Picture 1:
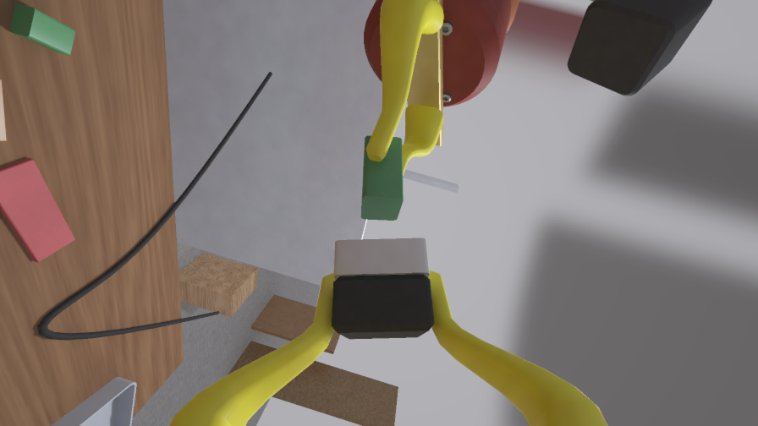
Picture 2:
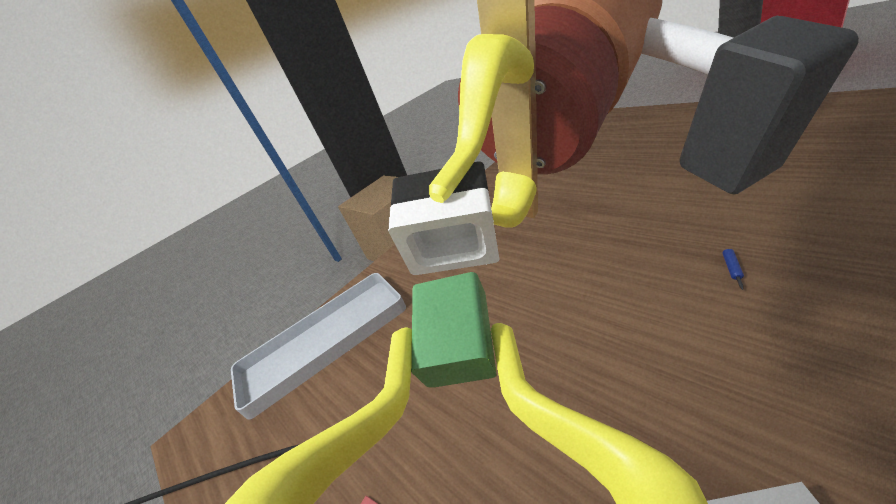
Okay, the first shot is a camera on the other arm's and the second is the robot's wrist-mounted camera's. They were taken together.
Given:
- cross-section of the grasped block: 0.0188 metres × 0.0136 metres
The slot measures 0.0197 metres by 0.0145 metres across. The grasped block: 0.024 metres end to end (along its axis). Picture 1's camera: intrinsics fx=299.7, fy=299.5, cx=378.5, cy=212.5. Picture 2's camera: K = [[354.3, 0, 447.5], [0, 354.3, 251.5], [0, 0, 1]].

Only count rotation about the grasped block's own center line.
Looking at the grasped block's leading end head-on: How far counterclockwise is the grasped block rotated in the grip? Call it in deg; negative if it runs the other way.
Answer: -16
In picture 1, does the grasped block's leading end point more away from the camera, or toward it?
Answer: Toward
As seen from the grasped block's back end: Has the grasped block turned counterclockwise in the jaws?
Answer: Yes
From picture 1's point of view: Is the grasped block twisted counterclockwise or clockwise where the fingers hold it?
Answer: Clockwise
